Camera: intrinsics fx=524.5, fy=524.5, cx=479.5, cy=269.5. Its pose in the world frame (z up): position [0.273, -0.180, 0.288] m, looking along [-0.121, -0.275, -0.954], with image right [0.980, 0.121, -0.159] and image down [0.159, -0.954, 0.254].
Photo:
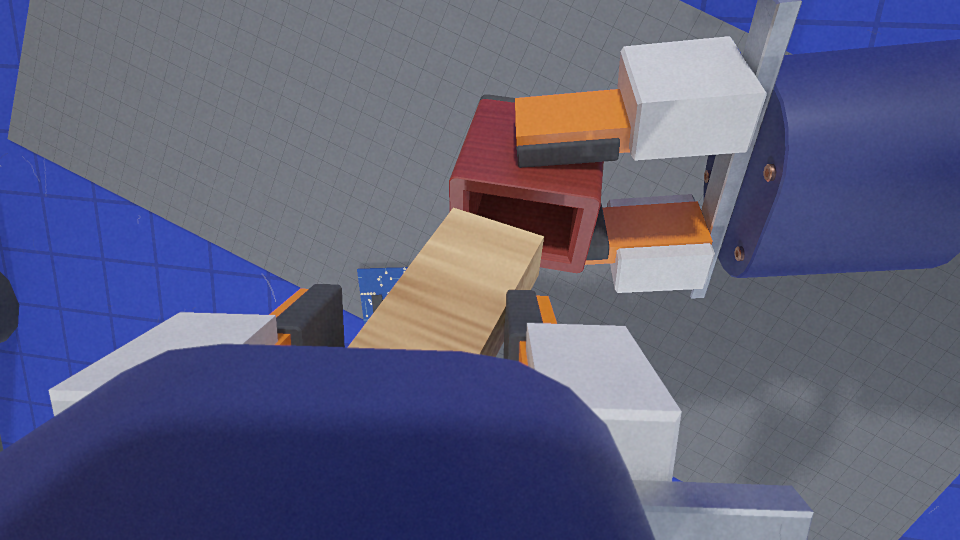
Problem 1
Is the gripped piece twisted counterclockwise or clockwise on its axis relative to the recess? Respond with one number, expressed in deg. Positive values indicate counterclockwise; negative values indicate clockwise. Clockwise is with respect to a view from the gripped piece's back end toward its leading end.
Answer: 1.2
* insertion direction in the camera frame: [0.20, -0.73, 0.65]
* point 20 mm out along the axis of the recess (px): (509, 274)
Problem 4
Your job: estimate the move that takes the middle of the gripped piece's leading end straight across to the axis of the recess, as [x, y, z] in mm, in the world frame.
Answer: [5.3, -4.1, -2.7]
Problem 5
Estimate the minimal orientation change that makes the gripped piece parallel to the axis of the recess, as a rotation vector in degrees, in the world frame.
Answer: [0, 11, 7]
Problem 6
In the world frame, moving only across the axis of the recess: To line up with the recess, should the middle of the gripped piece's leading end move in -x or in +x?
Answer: +x
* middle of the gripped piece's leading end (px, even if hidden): (497, 240)
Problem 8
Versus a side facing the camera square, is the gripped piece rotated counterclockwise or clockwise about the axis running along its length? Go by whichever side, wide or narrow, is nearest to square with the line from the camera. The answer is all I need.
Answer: counterclockwise
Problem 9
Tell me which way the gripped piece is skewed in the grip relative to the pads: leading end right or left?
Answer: right
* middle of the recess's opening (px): (519, 228)
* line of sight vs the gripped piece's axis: 48.7°
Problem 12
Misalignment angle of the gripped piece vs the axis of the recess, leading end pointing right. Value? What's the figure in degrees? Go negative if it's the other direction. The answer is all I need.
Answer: 13.4
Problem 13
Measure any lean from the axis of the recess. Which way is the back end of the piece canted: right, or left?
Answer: It's canted left.
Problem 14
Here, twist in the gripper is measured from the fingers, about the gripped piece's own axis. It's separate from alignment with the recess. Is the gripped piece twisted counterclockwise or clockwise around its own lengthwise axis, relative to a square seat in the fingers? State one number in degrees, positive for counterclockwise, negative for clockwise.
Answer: -0.2
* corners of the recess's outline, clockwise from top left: (468, 194), (577, 211), (566, 259), (467, 243)
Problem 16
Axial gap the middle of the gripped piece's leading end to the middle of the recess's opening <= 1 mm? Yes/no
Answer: no
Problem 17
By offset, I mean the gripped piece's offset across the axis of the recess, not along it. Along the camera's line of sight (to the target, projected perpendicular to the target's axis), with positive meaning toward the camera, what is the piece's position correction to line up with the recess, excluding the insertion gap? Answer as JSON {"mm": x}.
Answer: {"mm": -4}
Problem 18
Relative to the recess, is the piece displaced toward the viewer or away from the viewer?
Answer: Toward the viewer
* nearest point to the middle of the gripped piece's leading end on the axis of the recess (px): (513, 254)
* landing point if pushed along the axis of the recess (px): (503, 214)
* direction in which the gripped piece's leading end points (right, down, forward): [0.42, -0.67, 0.61]
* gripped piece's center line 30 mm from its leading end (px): (452, 312)
